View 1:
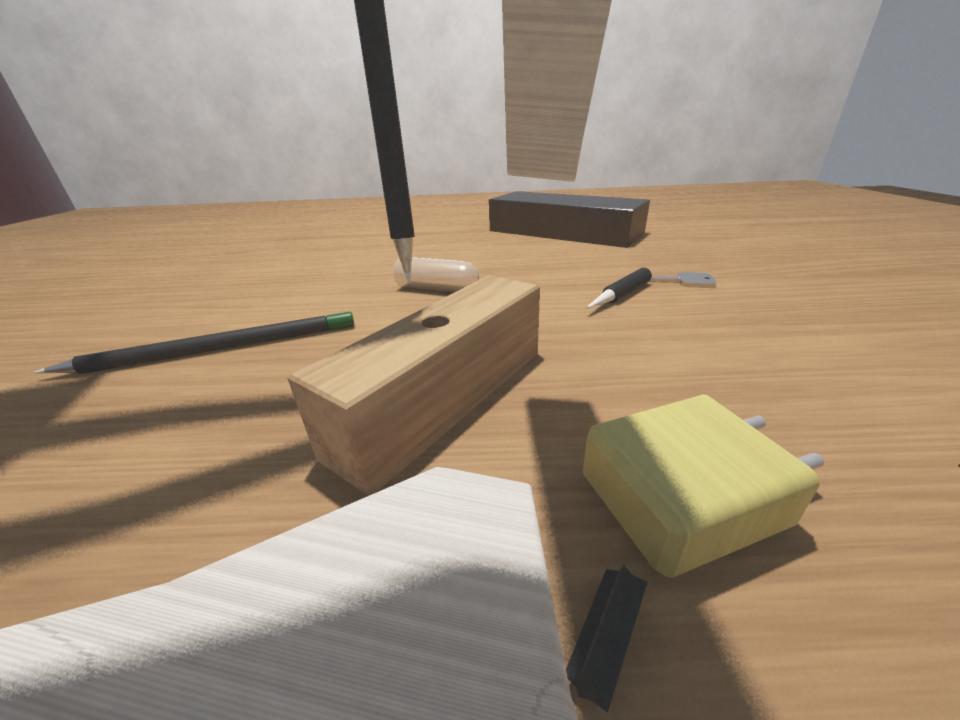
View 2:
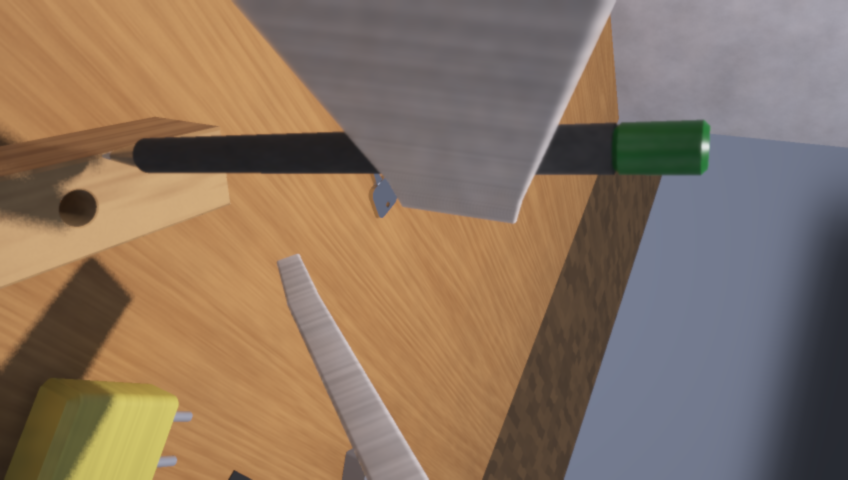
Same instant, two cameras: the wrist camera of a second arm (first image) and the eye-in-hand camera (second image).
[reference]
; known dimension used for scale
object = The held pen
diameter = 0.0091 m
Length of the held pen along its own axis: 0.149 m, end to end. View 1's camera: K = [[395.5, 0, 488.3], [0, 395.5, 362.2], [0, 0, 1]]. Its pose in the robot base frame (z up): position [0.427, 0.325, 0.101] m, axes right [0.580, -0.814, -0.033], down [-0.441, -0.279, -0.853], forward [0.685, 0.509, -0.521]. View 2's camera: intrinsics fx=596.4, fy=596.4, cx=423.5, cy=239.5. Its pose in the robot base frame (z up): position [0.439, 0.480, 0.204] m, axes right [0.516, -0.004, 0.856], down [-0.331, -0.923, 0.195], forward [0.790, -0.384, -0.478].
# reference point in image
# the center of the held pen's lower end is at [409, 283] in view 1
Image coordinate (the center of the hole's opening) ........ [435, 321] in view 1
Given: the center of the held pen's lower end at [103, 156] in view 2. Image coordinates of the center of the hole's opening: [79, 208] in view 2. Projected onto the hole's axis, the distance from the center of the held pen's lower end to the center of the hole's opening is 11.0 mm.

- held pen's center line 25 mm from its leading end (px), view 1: [399, 215]
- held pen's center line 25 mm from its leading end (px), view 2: [169, 155]
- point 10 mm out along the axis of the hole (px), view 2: [100, 214]
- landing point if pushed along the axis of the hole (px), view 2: [80, 151]
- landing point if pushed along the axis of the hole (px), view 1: [412, 308]
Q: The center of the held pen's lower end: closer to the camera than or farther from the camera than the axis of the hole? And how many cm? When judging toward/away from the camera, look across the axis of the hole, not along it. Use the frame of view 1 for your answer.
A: 1.4 cm farther
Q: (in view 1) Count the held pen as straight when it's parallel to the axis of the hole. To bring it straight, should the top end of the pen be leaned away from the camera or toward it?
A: Lean it 9 degrees toward the camera.
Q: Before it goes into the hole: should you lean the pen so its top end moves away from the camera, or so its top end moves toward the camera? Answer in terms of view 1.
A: toward
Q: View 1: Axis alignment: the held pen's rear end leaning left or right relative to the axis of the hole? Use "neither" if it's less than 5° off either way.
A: neither
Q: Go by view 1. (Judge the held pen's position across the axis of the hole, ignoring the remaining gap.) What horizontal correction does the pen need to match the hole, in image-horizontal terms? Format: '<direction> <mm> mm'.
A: right 8 mm
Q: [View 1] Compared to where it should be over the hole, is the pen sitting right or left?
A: left
